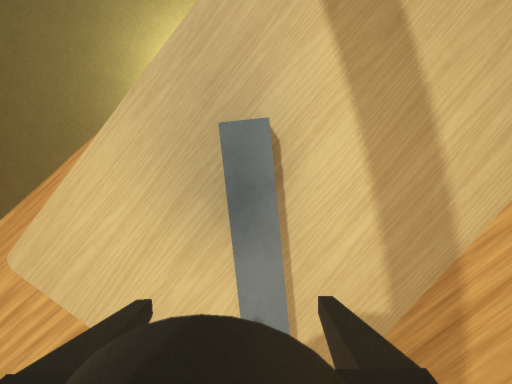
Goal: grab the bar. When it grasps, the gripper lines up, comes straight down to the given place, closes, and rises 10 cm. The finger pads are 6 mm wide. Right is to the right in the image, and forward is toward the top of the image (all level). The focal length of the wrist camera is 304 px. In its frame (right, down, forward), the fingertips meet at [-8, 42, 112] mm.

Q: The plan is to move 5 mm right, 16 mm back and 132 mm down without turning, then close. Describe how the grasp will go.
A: It's held firmly, and lifts cleanly.

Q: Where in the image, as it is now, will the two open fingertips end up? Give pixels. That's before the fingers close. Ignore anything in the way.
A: [215, 245] and [291, 244]

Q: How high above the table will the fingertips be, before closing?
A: 20 mm
